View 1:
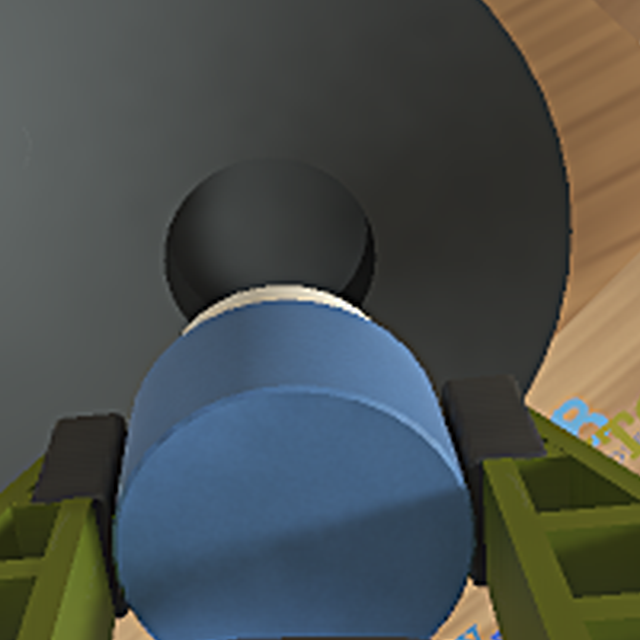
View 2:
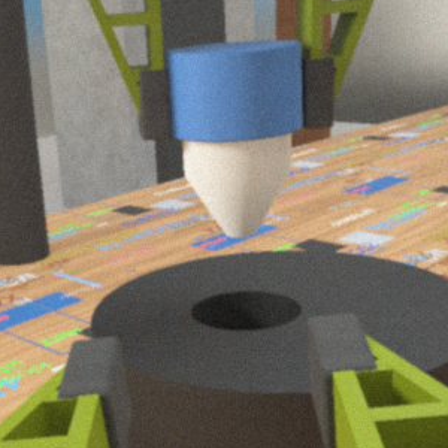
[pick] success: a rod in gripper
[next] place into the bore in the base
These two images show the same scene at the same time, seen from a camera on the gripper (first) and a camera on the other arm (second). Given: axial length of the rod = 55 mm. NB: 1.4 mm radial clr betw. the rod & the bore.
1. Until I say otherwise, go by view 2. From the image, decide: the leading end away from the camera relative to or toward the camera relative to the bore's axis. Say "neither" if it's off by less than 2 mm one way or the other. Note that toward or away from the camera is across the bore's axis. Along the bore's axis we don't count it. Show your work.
View 2: leading end at (240, 233), bore at (245, 309)
View 1: leading end at (275, 340), bore at (269, 260)
Let g be the gap along the axis, d the offset away from view 2's camera, and s the offset to the right in view 2
s ≈ -0.8 mm
In view 2 it looks 23.5 mm out along the axis: 0.93 g + 0.36 d = 23.5
In view 1 it looks 11.6 mm out along the axis: 0.35 g + 0.93 d - 0.1 s = 11.6
Solving: g = 24.0 mm, d = 3.4 mm
So: Away
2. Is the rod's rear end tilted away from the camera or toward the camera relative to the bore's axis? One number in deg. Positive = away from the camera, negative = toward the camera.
0
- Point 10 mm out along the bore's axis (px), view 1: (270, 282)
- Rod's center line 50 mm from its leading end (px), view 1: (291, 524)
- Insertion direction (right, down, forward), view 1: [0.03, -0.42, 0.91]
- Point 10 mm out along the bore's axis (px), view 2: (244, 279)
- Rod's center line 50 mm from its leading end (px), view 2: (233, 64)
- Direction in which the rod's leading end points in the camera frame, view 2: [0.08, 0.94, 0.35]
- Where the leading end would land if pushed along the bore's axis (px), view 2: (243, 305)
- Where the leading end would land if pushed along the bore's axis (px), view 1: (272, 281)
